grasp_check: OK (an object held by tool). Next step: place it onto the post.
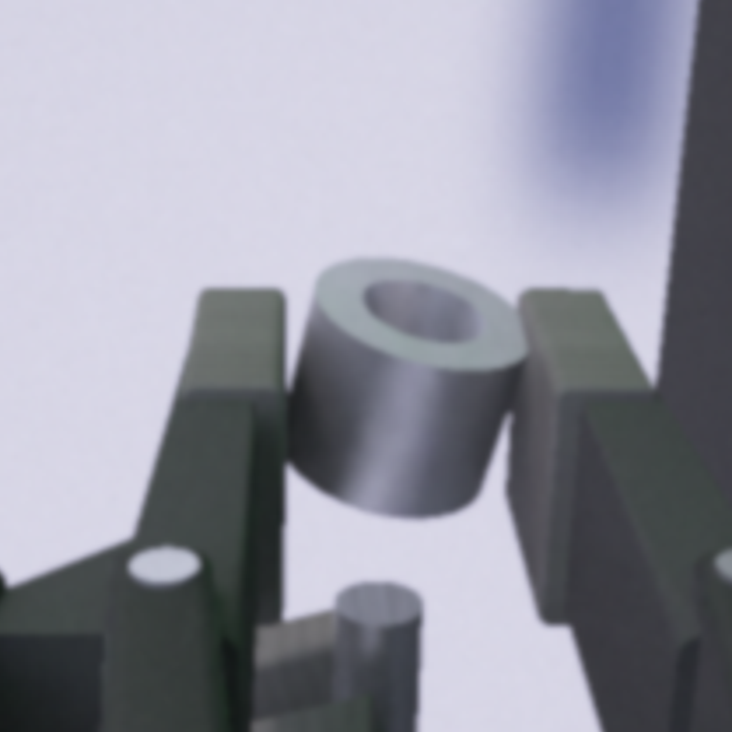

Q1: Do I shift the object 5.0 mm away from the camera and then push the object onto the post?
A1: No. That move goes the wrong way. Swing the object's tail end 13° left and 7° away from the camera, pivoting on its leading end. Shift the object 5.0 mm toward the camera. Then slide it straight on.
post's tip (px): [379, 602]
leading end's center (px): [380, 457]
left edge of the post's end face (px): [334, 601]
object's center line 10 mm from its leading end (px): [404, 377]
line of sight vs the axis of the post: 60°
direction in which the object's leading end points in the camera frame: [-0.22, 0.82, 0.53]
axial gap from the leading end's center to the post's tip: 14.6 mm
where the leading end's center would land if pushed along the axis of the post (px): [377, 579]
